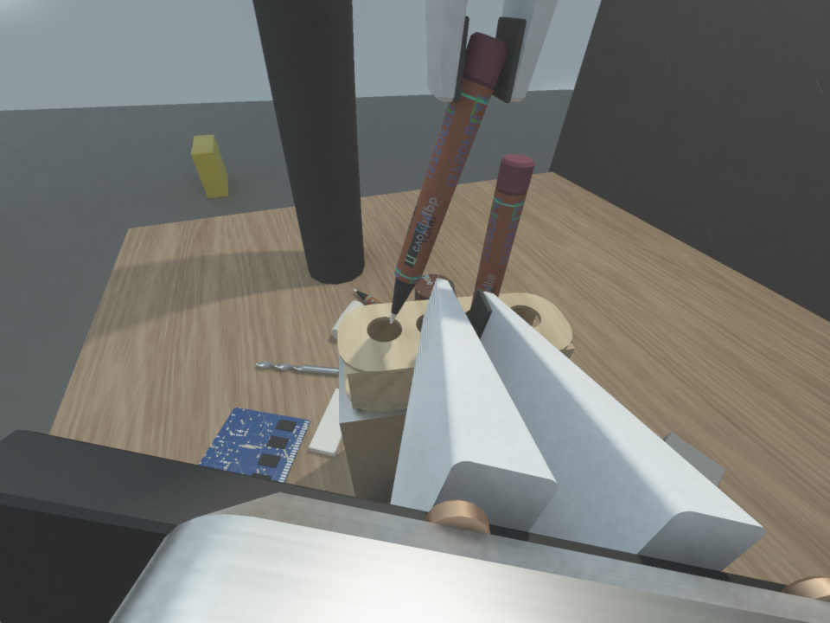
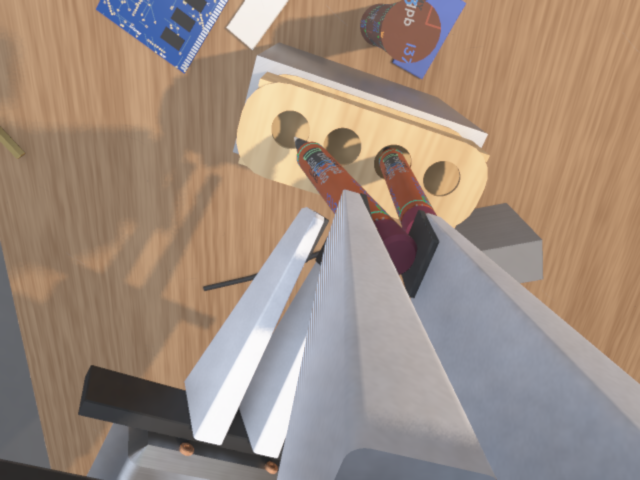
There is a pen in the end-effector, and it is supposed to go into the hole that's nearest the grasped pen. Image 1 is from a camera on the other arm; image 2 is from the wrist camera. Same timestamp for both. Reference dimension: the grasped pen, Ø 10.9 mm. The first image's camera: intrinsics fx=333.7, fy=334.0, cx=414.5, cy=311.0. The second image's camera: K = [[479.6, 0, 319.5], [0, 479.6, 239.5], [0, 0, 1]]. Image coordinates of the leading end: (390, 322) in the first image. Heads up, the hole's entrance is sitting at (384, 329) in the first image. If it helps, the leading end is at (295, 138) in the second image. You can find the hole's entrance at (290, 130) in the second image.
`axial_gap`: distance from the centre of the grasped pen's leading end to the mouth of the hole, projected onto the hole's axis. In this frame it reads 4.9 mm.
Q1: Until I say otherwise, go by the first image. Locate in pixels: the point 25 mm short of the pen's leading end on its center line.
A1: (407, 276)
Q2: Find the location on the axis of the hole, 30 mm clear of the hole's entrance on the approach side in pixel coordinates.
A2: (383, 275)
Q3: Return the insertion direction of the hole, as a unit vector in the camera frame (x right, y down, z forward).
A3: [-0.04, 0.73, 0.68]
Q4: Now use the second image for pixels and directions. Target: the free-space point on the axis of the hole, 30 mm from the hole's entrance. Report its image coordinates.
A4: (285, 148)
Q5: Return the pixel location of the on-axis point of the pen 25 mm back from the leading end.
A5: (310, 156)
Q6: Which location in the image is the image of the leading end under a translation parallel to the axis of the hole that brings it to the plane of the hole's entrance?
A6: (296, 135)
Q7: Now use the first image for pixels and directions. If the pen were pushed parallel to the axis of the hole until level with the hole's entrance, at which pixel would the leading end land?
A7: (390, 330)
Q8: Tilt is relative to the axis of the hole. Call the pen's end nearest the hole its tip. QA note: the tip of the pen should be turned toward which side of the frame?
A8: Right
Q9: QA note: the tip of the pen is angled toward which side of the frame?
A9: Left
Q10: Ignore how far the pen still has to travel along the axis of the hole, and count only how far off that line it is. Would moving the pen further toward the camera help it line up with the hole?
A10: No
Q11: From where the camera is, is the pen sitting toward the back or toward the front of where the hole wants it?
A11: front
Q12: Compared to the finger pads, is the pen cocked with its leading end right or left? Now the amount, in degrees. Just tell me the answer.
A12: 16 deg left
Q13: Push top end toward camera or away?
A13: toward
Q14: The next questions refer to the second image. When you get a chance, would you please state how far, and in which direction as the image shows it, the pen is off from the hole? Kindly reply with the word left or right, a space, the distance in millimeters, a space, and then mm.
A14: right 2 mm
